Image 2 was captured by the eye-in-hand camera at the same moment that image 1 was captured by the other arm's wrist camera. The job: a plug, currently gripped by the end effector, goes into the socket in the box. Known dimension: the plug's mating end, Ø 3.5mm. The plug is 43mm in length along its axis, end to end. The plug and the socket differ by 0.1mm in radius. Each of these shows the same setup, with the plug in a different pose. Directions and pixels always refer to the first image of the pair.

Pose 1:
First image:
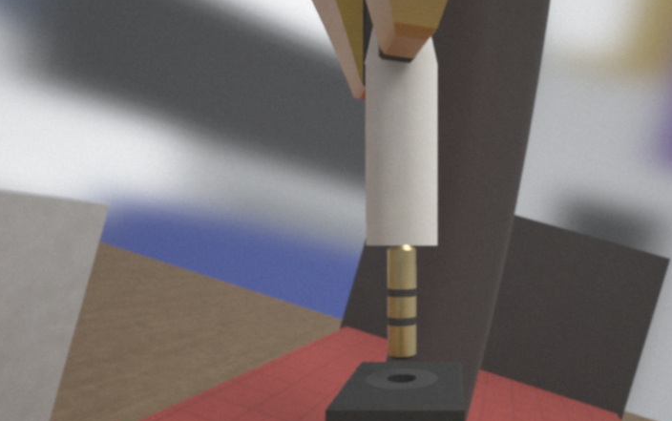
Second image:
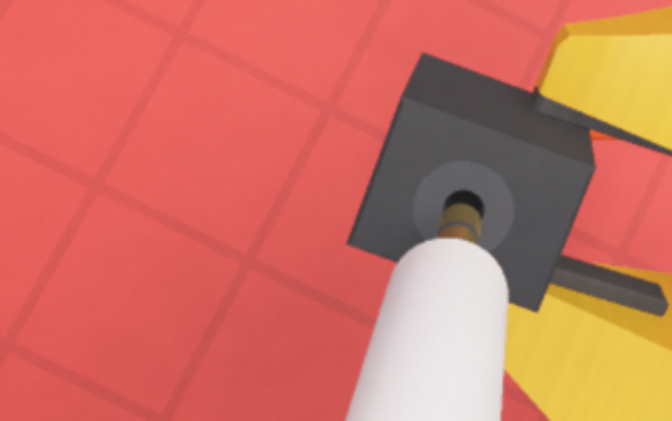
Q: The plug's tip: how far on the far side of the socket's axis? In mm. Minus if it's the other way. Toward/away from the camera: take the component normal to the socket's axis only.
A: 0
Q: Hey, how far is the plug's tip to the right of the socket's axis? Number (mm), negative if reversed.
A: 0
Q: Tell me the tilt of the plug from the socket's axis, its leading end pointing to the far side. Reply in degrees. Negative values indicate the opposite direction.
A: 0
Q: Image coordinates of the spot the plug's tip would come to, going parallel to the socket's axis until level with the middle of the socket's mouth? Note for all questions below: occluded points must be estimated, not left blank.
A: (402, 378)

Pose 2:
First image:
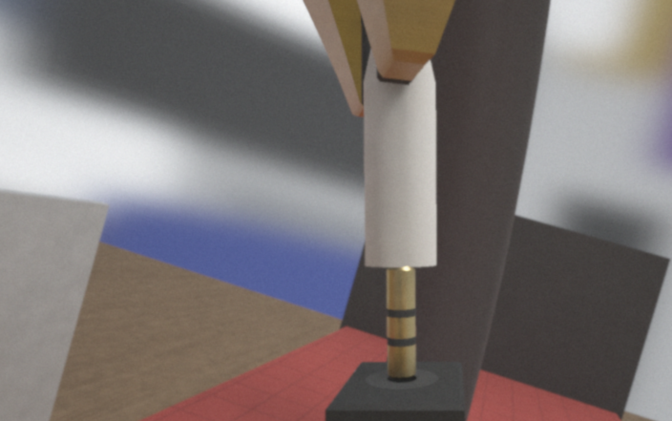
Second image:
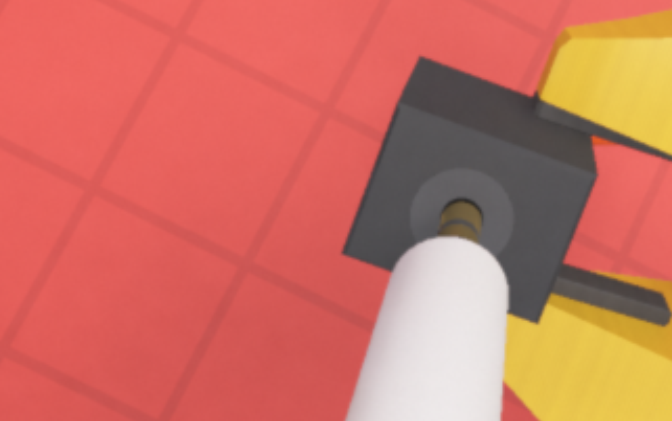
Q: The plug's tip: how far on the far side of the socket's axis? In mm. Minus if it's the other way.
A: 0
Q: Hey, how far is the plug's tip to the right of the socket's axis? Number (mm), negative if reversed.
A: 0
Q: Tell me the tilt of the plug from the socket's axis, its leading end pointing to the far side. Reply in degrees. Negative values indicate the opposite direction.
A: 0
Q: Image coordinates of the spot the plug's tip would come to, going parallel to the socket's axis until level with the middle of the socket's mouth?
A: (401, 378)
